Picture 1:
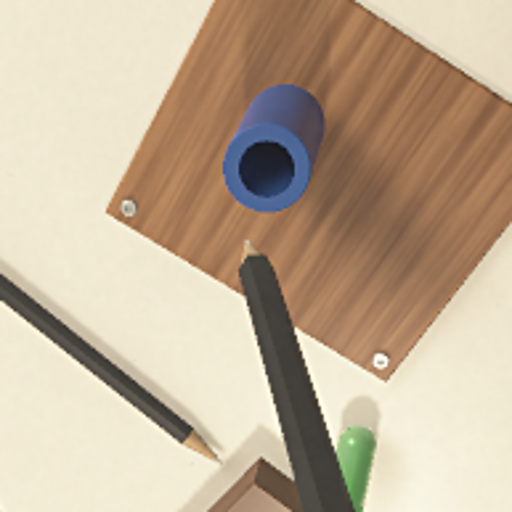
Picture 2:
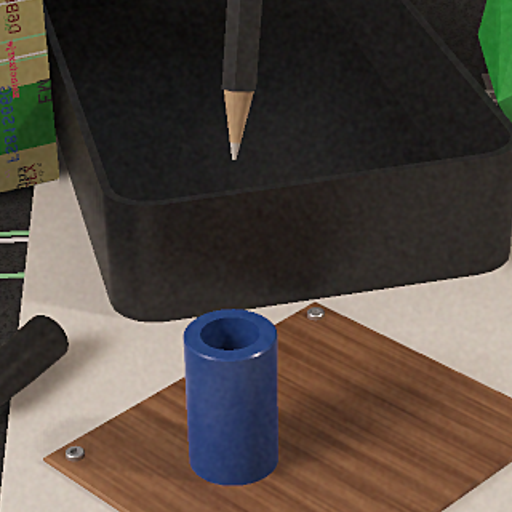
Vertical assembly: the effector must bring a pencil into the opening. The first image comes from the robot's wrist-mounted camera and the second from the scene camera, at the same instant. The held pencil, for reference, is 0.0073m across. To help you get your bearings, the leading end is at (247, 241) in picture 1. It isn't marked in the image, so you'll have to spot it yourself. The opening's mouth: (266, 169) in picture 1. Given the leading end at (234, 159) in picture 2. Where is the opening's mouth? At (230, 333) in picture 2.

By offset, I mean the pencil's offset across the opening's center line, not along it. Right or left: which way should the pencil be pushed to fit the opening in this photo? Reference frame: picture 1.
It should be pushed to the left.

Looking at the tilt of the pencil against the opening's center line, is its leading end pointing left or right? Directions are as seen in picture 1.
left

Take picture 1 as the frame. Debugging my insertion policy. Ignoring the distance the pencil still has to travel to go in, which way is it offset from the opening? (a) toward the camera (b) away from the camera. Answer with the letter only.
b

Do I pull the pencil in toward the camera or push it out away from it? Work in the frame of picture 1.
Pull it in toward the camera, 1 mm.

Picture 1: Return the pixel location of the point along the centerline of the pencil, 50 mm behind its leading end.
(280, 350)

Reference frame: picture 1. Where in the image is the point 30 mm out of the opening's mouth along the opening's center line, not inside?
(248, 213)

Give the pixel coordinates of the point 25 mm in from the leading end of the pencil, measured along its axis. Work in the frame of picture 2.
(242, 38)

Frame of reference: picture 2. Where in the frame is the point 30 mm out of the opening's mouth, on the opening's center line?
(226, 215)

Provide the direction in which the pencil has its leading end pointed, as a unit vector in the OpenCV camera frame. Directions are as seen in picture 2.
[-0.03, 0.92, 0.39]

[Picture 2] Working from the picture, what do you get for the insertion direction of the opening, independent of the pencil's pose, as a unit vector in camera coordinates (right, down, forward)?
[0.07, 0.80, 0.59]

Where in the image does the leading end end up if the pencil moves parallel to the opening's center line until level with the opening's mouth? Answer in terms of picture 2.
(238, 330)

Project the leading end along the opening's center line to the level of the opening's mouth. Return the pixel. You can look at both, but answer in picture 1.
(273, 176)

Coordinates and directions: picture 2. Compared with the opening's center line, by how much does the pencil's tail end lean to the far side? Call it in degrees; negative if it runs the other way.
14

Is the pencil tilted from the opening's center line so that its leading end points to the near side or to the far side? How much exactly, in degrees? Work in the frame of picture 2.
near side, 14°

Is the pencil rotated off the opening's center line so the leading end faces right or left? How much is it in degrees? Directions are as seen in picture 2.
left, 5°

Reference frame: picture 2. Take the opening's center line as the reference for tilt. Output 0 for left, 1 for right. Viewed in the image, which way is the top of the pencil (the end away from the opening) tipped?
1
